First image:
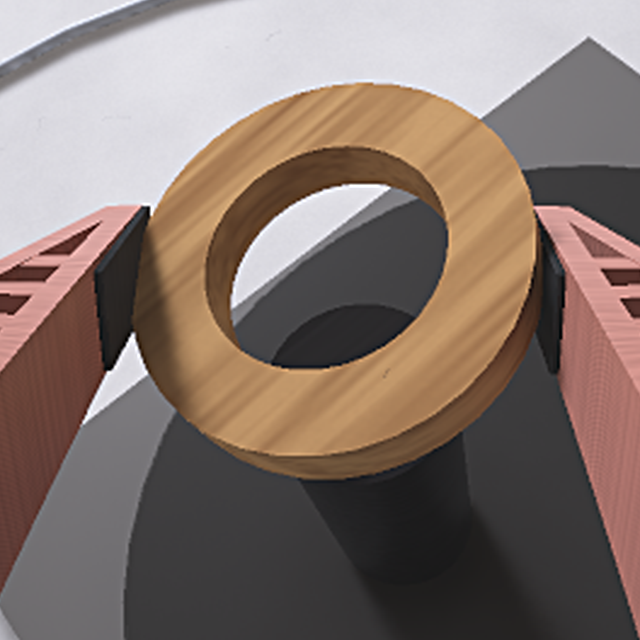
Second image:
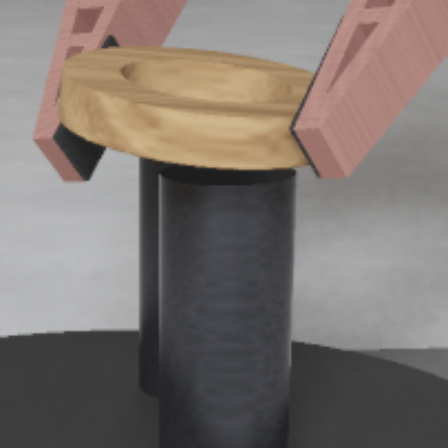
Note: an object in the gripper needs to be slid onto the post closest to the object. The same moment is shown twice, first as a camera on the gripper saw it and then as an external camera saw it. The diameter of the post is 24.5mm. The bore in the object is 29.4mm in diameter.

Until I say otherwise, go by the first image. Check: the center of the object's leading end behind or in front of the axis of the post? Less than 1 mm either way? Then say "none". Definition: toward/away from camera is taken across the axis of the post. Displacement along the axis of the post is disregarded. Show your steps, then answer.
The first image: lower end at (343, 285), post at (358, 390)
The second image: lower end at (199, 129), post at (227, 172)
Let g be the gap along the axis, d the offset away from the first image's camera, and s the offset to the right in the first image
s ≈ 2.2 mm
In the first image it looks 12.6 mm out along the axis: 0.4 g + 0.92 d - 0.02 s = 12.6
In the second image it looks 7.3 mm out along the axis: 0.98 g - 0.18 d + 0.05 s = 7.3
Solving: g = 9.1 mm, d = 9.8 mm
Answer: Behind
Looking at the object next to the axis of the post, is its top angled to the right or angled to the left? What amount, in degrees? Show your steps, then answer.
Lower end at (343, 285)
10 mm back along its center line: (318, 245)
If it were straight, that would be at (330, 243)
The difference has a component of 12.4 px to the left
At about 8.86 px/mm, that's 12.4 / 8.86 = 1.4 mm
Its top leans asin(1.4 / 10) = 8° that way, so its lower end points to the right
Answer: Left, 8°
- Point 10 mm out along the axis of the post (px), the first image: (347, 358)
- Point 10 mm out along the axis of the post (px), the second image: (228, 115)
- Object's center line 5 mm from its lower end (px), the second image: (203, 100)
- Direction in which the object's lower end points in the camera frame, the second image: [-0.09, 0.88, 0.46]
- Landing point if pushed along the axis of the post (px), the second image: (198, 182)
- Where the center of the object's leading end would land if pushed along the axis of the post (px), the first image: (353, 319)
